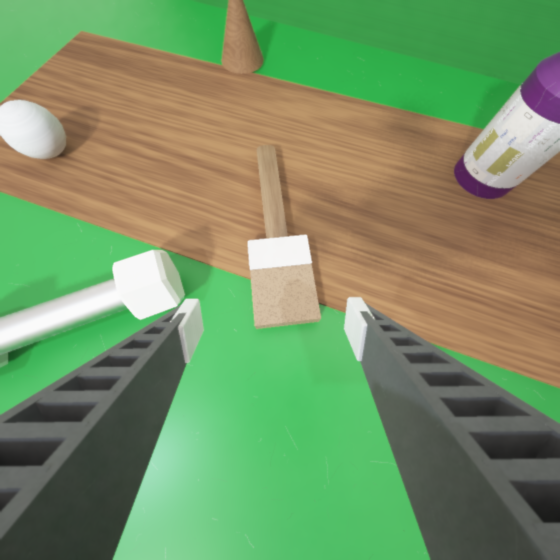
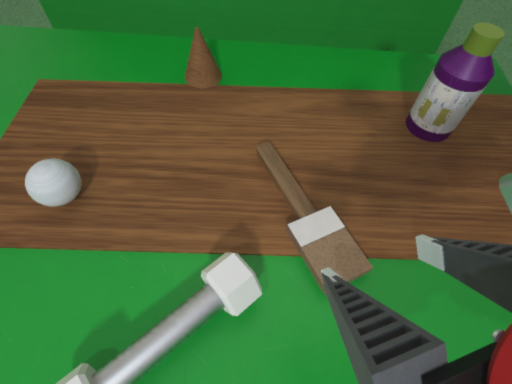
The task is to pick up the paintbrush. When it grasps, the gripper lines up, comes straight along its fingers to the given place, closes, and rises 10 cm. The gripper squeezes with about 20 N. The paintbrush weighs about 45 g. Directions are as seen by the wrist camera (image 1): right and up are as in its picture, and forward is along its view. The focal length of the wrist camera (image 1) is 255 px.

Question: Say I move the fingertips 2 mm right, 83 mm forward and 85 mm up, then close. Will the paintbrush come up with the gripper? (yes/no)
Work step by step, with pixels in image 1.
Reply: Open fingertips: (237, 192) and (320, 191)
Their height above the table: 37 mm
Way in: clear.
Between the pads: nothing. They close 27 mm to the side of it.
Answer: no

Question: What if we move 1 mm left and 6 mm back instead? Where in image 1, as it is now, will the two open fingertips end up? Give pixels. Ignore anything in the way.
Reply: (195, 317) and (346, 315)

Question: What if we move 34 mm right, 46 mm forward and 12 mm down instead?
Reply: (276, 323) and (380, 322)
